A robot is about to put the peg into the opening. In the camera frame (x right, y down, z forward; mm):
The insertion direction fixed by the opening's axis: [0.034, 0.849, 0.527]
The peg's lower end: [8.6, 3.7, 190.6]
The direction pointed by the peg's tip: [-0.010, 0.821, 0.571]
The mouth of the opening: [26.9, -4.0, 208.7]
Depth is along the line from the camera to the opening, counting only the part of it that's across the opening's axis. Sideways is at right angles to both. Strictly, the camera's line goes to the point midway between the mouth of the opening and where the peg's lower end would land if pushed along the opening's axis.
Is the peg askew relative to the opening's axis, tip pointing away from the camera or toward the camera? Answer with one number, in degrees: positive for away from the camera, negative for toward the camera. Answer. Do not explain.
2.8
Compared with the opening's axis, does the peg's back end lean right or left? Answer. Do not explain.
Right
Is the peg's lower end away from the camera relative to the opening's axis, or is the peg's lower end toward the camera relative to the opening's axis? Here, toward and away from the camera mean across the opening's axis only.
Toward
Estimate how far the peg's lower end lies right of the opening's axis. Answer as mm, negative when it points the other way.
-16.5
